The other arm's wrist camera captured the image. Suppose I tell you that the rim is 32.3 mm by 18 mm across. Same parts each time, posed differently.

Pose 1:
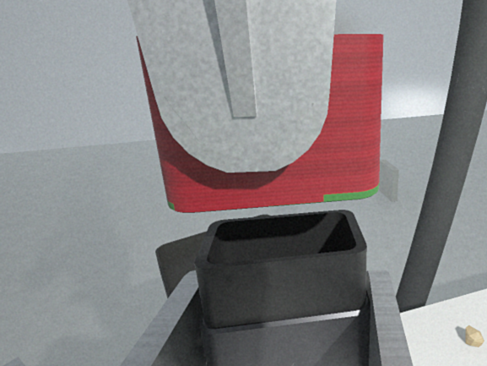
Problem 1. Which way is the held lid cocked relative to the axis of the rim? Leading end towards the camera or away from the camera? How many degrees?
0°
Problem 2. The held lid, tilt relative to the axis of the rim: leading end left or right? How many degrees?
0°
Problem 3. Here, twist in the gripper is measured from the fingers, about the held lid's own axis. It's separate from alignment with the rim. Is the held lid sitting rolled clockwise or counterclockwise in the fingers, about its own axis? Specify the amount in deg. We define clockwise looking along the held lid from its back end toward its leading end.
Counterclockwise, 5°
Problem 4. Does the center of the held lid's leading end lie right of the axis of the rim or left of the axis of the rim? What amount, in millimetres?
Left, 0.2 mm
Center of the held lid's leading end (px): (278, 181)
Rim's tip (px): (283, 234)
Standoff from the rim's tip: 12.0 mm

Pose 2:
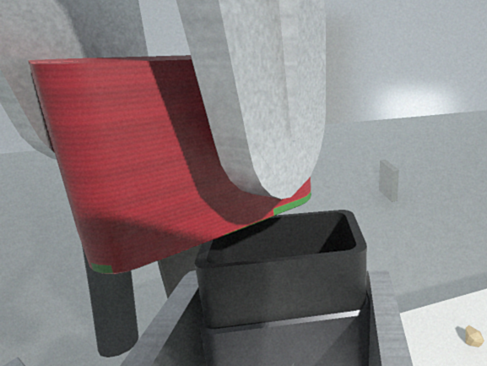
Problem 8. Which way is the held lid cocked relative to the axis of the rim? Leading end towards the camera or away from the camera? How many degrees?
0°
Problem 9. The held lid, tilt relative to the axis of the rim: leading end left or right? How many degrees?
0°
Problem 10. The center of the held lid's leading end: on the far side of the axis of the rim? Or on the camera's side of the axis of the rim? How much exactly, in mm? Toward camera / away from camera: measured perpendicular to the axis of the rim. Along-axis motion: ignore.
Camera's side, 1.6 mm
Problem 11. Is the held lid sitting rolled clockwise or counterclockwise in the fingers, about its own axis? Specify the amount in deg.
Clockwise, 27°
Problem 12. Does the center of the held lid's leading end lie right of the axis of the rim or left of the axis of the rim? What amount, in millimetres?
Left, 14.1 mm
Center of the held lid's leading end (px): (205, 209)
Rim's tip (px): (283, 234)
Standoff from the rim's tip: 8.9 mm

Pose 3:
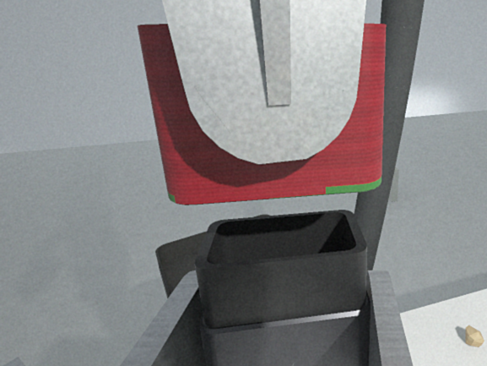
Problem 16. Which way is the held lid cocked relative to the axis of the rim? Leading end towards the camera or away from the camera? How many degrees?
0°
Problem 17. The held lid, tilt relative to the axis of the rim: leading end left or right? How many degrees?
0°
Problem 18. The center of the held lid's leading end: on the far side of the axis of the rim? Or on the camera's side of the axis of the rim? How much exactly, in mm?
Camera's side, 0.1 mm
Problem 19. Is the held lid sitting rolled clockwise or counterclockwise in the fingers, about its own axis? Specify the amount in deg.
Clockwise, 9°
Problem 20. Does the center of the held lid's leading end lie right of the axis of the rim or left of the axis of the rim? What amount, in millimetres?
Right, 0.1 mm
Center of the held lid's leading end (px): (280, 175)
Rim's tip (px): (283, 234)
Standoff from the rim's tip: 13.3 mm

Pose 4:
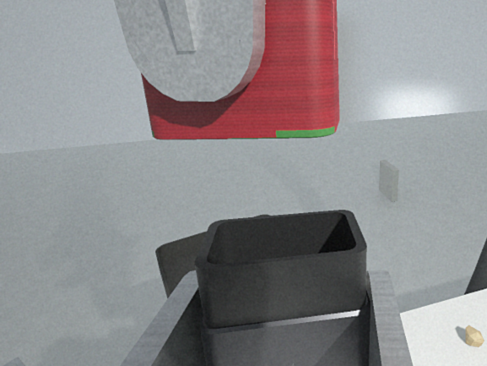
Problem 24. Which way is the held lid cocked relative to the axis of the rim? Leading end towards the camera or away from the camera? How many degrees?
Towards, 2°
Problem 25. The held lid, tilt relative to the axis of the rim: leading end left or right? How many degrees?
0°
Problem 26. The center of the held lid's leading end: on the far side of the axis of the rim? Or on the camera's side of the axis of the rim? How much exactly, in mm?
Far side, 11.8 mm
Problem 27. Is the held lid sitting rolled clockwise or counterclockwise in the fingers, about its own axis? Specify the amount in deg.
Counterclockwise, 8°
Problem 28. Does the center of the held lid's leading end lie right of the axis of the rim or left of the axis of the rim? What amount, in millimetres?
Left, 4.3 mm
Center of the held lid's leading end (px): (254, 127)
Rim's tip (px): (283, 234)
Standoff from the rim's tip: 20.3 mm

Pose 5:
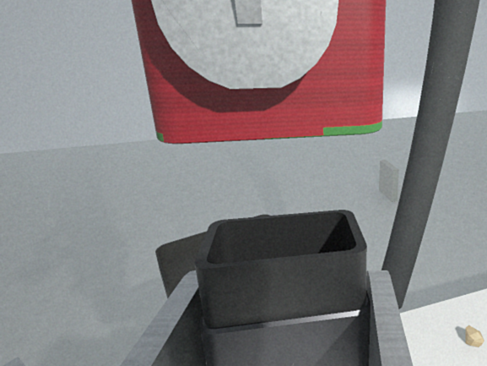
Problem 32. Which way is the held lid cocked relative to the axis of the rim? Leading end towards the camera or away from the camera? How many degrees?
0°
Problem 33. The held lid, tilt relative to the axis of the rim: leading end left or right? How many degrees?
0°
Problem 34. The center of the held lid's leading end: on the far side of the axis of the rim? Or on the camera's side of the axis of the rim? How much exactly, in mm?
0.0 mm
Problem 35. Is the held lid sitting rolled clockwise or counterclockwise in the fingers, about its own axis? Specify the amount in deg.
0°
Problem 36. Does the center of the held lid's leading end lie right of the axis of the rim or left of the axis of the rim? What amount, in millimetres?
0.0 mm
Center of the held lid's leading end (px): (275, 123)
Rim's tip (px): (283, 234)
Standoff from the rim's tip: 23.5 mm

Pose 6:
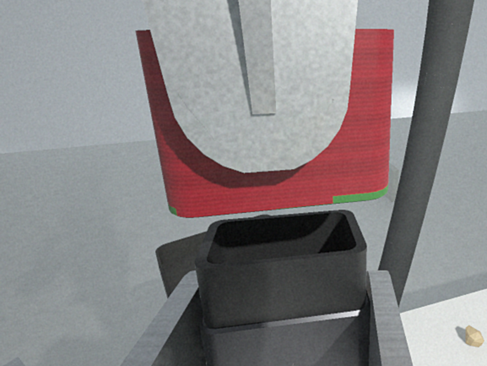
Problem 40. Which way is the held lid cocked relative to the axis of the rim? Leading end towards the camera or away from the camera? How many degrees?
0°
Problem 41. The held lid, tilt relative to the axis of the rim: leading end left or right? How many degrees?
0°
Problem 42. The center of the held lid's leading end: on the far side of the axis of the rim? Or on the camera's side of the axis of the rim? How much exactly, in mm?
Camera's side, 2.5 mm
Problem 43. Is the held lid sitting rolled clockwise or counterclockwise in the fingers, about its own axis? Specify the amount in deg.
Counterclockwise, 1°
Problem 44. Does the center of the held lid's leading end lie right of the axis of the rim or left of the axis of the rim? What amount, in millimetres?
Right, 0.6 mm
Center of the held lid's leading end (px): (283, 182)
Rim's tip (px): (283, 234)
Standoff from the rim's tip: 12.6 mm

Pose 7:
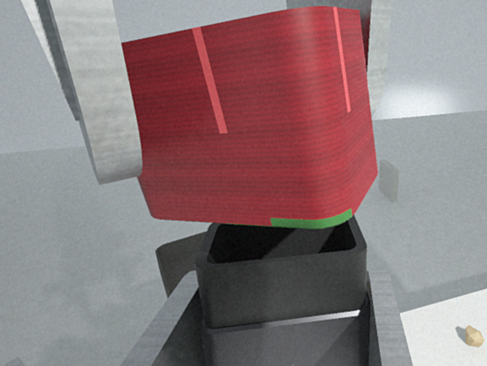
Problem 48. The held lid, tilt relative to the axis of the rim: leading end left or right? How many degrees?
Right, 8°
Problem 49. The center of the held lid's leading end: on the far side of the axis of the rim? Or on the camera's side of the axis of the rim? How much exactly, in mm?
Camera's side, 6.8 mm
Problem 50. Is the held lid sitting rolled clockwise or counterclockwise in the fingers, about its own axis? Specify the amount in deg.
Counterclockwise, 31°
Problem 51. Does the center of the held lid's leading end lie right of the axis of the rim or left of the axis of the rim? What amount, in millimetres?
Left, 2.4 mm
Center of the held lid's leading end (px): (267, 191)
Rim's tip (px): (283, 234)
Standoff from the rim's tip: 13.0 mm

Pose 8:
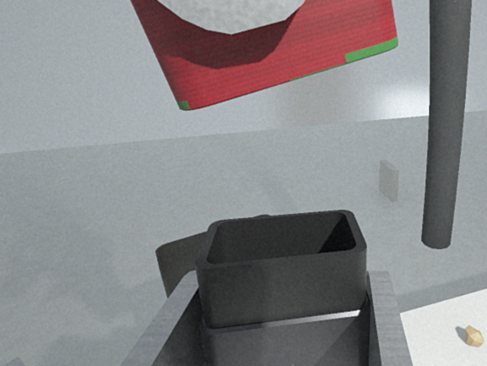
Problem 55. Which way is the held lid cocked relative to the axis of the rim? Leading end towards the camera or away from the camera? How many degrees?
Away, 4°
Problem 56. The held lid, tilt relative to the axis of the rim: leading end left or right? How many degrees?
Right, 14°
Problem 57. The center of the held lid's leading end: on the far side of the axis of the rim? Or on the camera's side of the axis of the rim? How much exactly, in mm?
Far side, 0.3 mm
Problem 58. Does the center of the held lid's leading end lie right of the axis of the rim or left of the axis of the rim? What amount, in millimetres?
Right, 2.9 mm
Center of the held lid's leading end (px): (288, 70)
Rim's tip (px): (283, 234)
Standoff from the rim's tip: 33.0 mm
